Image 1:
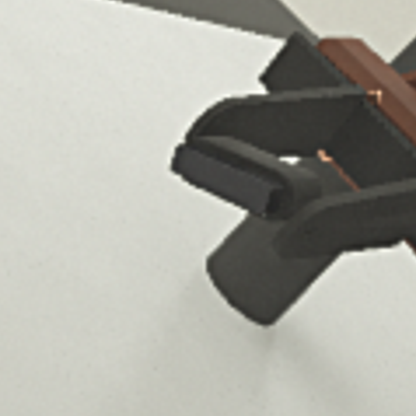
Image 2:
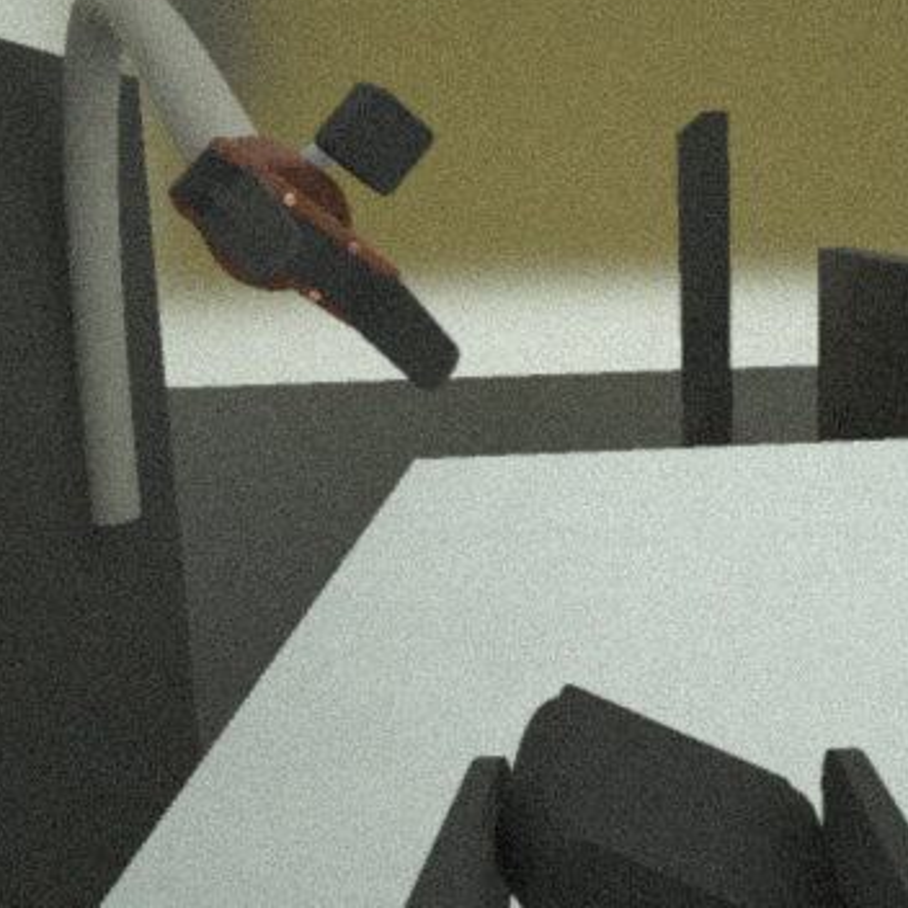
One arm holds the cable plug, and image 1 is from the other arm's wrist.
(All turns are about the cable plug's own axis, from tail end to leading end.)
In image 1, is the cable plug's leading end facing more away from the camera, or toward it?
toward
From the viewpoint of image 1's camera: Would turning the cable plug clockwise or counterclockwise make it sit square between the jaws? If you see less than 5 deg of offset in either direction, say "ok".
clockwise
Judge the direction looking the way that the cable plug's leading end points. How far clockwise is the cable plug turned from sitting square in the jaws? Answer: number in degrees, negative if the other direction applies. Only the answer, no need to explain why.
25
